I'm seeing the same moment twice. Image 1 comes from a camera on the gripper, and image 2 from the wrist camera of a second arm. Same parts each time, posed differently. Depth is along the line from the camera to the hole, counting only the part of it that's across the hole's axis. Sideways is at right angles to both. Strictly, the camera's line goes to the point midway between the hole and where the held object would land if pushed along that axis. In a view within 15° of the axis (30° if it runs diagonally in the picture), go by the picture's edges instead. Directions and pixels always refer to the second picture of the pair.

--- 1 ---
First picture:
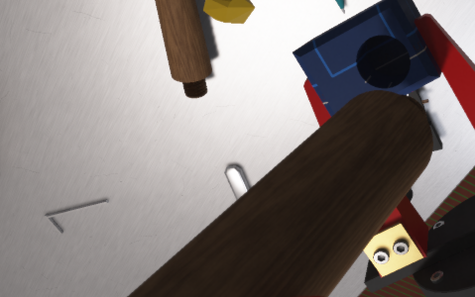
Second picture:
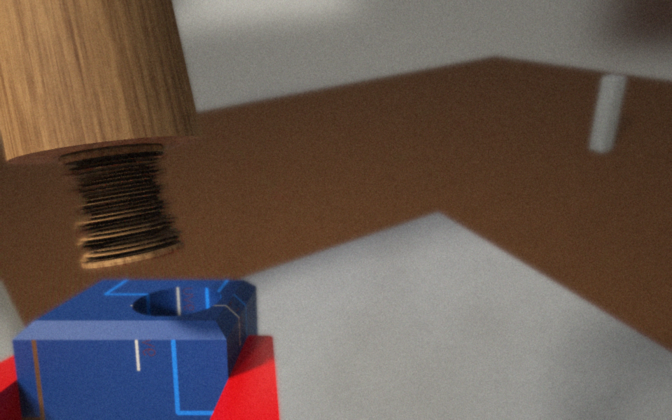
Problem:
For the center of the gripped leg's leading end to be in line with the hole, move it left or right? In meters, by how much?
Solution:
right, 0.006 m
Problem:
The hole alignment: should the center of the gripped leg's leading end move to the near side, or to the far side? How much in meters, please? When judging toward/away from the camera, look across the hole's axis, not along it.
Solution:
far side, 0.015 m
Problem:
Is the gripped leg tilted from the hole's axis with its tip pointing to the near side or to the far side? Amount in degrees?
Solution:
near side, 6.4 degrees
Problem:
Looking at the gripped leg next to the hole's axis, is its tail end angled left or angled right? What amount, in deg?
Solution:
left, 7.3 degrees
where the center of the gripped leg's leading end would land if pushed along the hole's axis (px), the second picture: [141, 334]
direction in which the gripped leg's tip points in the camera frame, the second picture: [0.16, 0.98, 0.11]

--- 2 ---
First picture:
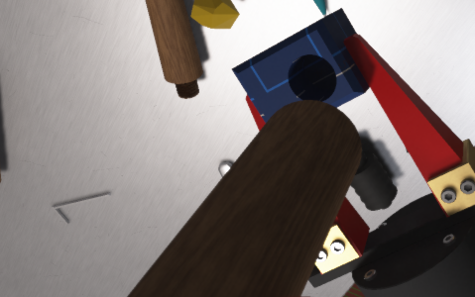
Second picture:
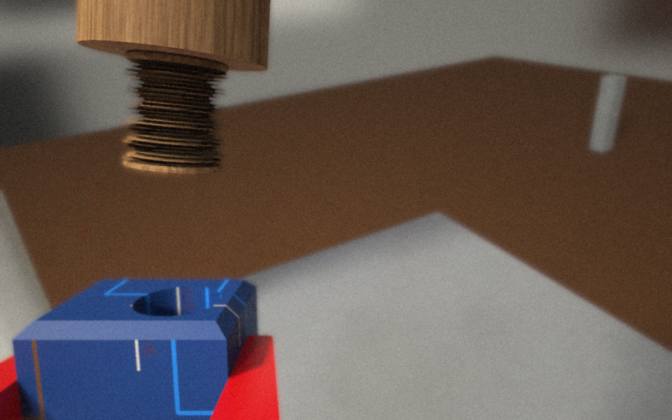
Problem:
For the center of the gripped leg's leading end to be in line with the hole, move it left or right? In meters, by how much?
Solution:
left, 0.001 m
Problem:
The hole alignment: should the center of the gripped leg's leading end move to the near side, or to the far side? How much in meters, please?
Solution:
far side, 0.014 m
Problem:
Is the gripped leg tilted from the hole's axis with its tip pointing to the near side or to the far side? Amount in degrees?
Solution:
far side, 3.8 degrees
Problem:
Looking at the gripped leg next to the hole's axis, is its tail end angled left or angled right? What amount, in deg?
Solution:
right, 5.0 degrees
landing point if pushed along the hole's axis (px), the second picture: [184, 326]
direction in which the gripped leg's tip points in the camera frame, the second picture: [-0.10, 0.98, 0.19]

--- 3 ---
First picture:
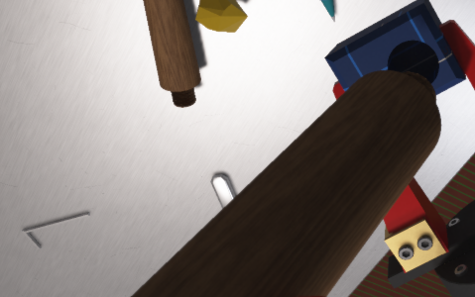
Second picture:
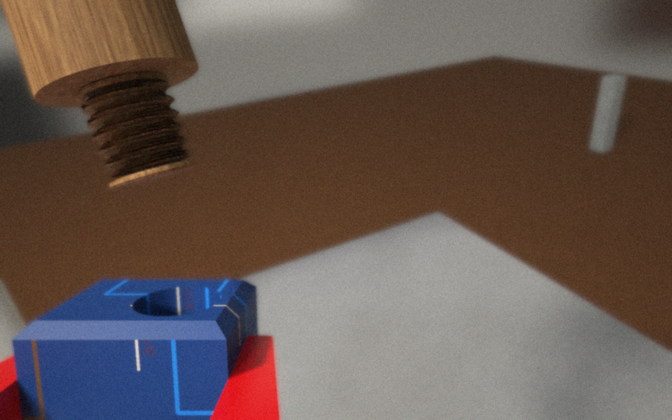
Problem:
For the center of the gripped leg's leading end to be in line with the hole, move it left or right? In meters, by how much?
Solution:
right, 0.003 m
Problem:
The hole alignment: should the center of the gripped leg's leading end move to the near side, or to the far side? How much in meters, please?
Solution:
far side, 0.003 m
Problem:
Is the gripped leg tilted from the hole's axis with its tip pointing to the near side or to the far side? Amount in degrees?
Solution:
near side, 7.5 degrees
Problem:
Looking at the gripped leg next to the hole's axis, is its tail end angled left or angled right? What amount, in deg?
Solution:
left, 14.7 degrees
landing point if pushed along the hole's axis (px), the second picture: [163, 307]
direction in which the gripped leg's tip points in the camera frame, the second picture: [0.28, 0.95, 0.13]

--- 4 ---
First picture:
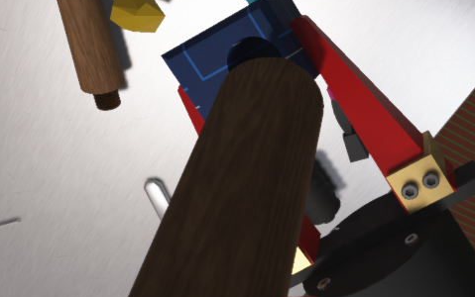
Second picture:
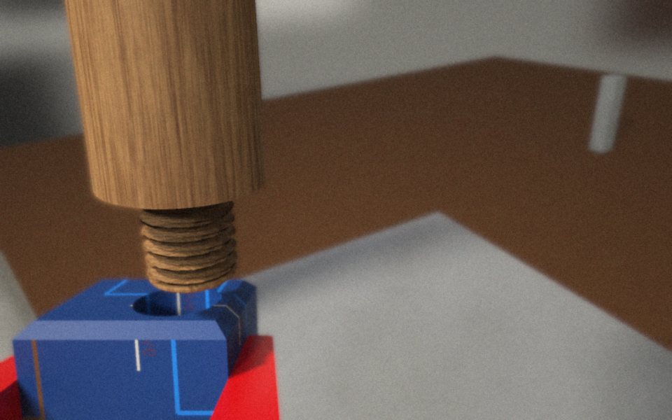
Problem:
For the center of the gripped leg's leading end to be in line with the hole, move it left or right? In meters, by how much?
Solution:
left, 0.003 m
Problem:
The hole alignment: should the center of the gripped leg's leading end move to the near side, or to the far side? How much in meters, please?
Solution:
far side, 0.009 m
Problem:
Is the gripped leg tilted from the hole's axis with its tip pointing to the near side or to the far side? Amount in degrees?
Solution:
far side, 11.1 degrees
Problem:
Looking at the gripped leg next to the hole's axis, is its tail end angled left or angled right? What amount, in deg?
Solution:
left, 2.6 degrees
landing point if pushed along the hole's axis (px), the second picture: [196, 314]
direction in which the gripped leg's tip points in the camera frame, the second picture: [-0.02, 0.93, 0.35]

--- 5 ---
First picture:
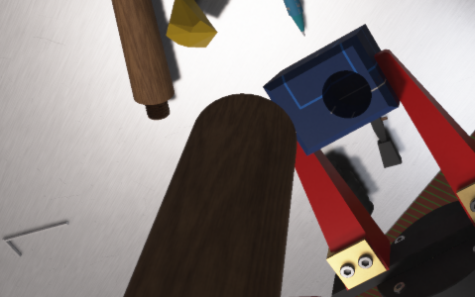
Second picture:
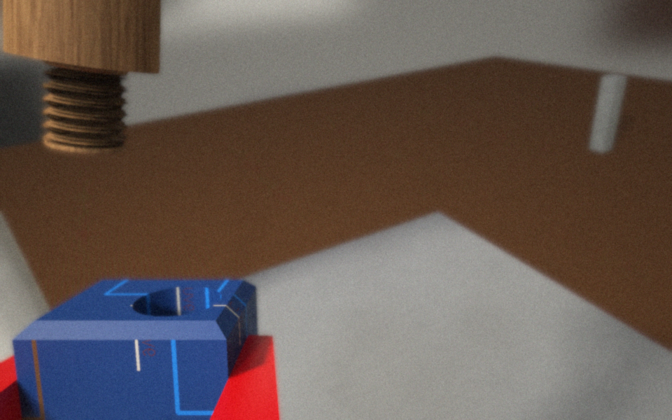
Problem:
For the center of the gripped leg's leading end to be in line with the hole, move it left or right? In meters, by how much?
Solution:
right, 0.015 m
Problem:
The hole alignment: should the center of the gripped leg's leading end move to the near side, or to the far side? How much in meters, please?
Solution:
near side, 0.019 m
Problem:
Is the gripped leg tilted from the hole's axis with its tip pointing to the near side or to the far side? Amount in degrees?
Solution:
far side, 10.5 degrees
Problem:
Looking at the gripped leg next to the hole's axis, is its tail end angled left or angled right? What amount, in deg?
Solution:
right, 5.4 degrees
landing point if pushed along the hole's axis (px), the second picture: [99, 282]
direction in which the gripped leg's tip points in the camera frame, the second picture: [-0.16, 0.95, 0.28]

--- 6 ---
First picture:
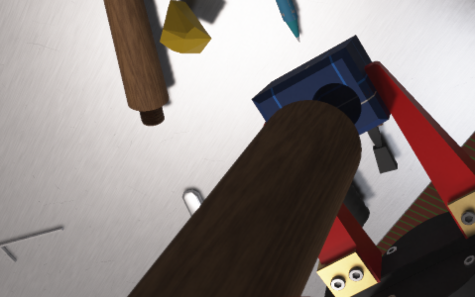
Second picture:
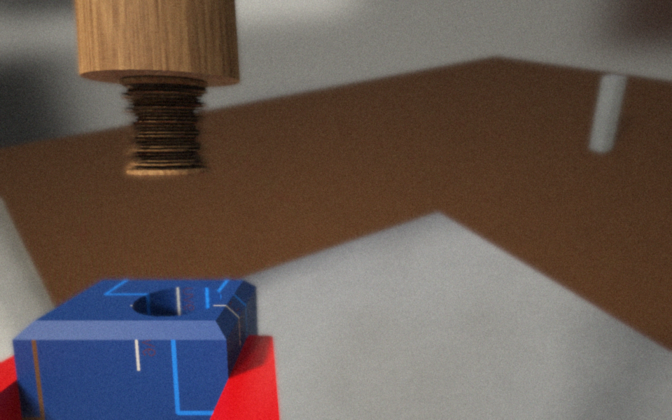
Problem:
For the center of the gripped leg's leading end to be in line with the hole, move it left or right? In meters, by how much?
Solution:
0.000 m
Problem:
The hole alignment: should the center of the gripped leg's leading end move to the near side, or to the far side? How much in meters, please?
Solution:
0.000 m
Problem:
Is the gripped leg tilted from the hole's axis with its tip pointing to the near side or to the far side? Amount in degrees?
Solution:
0.0 degrees
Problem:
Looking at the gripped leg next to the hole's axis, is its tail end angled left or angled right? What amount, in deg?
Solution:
0.0 degrees
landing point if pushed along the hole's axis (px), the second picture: [178, 300]
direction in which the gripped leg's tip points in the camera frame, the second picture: [0.00, 0.99, 0.16]
